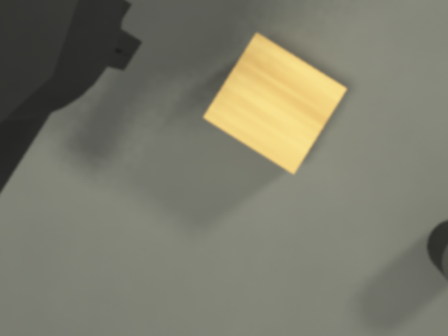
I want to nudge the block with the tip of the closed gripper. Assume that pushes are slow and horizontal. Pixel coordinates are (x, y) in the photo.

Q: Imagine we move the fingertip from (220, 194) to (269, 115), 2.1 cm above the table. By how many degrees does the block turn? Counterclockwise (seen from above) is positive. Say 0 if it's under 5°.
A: 0
